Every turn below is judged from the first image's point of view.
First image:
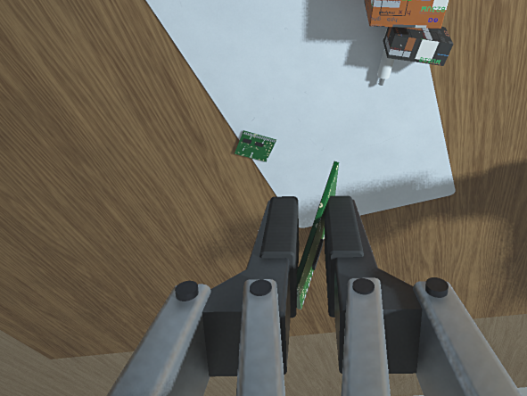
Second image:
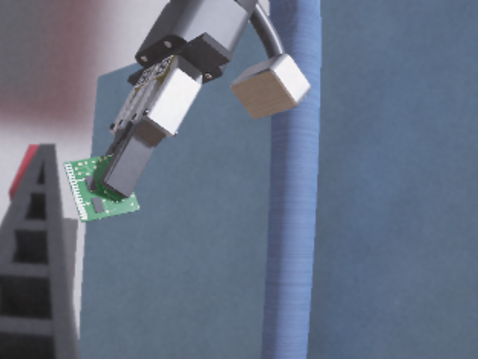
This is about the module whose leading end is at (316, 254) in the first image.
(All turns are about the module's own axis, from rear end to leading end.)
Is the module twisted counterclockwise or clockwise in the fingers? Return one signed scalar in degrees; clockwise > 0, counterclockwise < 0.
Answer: 19

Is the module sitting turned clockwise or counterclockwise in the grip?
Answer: clockwise
